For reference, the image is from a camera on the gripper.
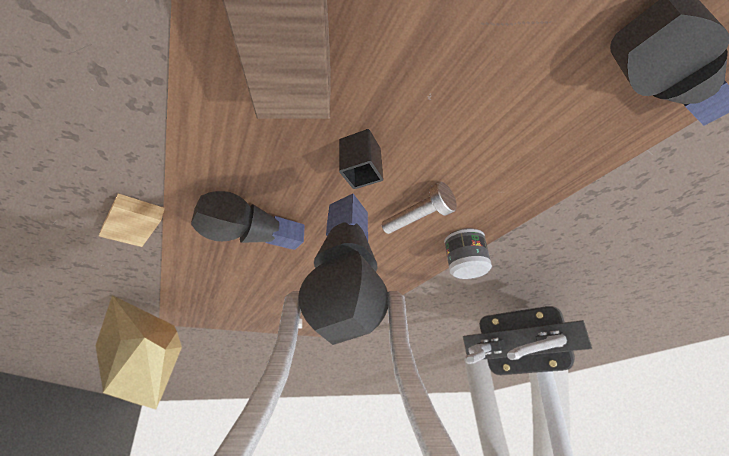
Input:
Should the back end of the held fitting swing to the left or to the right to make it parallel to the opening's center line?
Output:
right
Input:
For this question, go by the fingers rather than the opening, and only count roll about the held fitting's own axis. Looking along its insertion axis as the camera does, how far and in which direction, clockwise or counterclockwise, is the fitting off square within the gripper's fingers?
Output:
It's 30° counterclockwise off square in the fingers.
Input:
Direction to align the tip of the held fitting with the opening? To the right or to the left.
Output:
right
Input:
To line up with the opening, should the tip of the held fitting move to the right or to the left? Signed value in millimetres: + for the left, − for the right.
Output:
-5.9
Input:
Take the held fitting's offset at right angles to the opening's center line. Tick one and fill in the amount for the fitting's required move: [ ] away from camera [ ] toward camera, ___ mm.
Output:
Toward camera, 5.1 mm
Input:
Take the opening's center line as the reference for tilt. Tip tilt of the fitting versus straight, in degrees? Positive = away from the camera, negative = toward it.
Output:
+17°
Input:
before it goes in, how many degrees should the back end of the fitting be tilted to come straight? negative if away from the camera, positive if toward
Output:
-17°
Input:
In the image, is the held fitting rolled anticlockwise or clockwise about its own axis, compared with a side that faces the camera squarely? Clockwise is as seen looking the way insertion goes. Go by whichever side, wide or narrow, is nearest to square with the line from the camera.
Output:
anticlockwise
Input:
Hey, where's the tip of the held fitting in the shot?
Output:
[348, 207]
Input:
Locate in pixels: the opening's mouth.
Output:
[361, 175]
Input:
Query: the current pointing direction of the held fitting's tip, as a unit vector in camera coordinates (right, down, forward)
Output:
[0.00, -0.68, 0.74]
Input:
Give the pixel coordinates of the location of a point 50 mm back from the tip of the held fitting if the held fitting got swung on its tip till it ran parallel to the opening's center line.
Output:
[351, 328]
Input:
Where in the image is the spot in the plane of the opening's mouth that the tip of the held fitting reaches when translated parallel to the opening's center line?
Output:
[348, 183]
